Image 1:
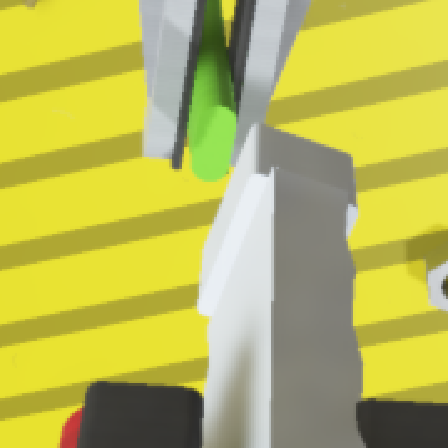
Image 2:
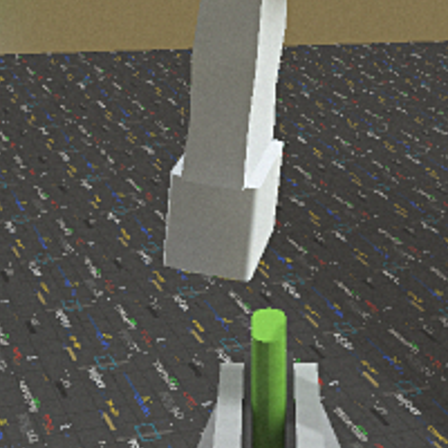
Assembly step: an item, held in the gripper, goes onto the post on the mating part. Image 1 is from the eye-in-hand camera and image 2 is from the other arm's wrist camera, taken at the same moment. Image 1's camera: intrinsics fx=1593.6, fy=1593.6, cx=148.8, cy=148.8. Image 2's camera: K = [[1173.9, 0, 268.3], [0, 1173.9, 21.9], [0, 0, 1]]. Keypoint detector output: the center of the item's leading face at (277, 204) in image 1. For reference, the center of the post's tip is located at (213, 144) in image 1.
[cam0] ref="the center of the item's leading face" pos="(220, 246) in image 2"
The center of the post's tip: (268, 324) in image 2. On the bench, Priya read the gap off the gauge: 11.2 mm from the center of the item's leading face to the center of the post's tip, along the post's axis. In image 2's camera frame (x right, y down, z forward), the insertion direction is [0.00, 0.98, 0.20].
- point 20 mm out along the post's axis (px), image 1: (223, 237)
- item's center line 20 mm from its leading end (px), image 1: (276, 293)
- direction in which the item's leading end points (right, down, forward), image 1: [0.08, -0.41, 0.91]
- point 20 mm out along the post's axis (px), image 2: (268, 186)
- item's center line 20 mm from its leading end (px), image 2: (234, 109)
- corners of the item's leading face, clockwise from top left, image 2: (194, 213), (274, 228), (249, 284), (161, 267)
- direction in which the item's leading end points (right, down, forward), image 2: [-0.10, 0.96, 0.27]
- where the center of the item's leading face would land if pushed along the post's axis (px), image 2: (221, 322)
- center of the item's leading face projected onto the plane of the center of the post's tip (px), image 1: (268, 154)

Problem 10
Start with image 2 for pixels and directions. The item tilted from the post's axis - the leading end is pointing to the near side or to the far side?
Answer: far side

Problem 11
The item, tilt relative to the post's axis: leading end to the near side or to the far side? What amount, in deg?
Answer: 5° to the far side

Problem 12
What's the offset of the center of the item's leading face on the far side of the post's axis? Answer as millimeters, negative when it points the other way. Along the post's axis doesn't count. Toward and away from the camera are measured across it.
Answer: +0.7

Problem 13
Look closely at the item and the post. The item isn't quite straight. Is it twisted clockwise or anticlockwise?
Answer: clockwise

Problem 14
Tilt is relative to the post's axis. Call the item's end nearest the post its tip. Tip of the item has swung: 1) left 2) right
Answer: 1

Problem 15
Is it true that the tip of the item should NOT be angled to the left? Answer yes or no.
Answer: yes
